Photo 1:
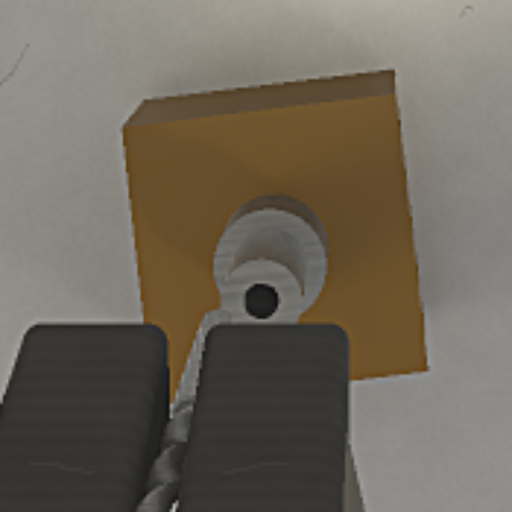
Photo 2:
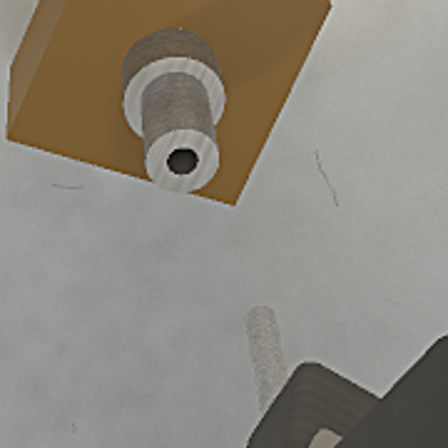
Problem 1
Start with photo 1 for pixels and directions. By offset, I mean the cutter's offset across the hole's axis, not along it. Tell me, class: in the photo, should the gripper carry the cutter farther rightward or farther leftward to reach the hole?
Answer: It should carry it farther rightward.
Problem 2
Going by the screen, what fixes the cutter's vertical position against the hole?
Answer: Bring it lower
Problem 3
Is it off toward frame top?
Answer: Yes
